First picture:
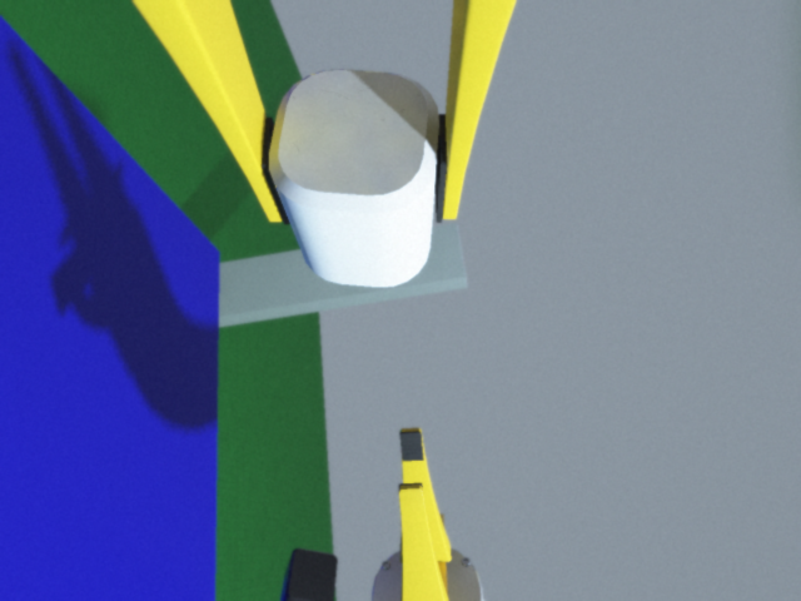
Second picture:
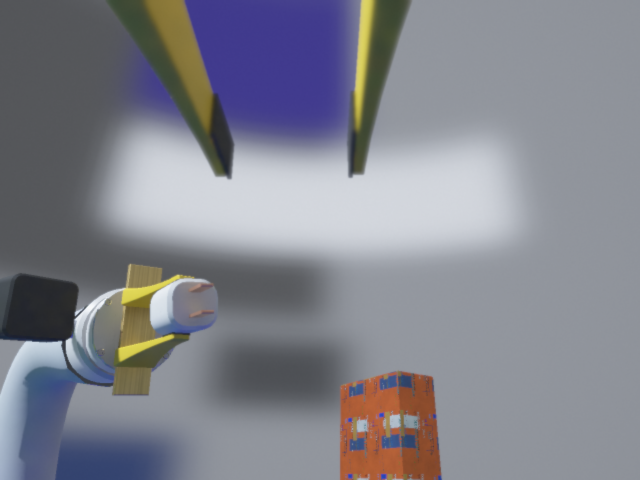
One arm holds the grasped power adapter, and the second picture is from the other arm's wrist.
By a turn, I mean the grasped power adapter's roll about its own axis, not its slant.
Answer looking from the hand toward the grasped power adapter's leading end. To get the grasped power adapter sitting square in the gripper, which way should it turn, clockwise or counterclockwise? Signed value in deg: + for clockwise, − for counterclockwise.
-6
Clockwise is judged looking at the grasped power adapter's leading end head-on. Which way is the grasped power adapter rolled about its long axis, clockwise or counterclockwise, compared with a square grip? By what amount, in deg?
6° counterclockwise
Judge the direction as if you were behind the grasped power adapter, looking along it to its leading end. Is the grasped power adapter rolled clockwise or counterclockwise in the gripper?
Clockwise
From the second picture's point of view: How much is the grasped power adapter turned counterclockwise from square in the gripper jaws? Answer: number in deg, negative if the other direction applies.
6
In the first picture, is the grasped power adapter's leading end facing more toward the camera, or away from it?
Away
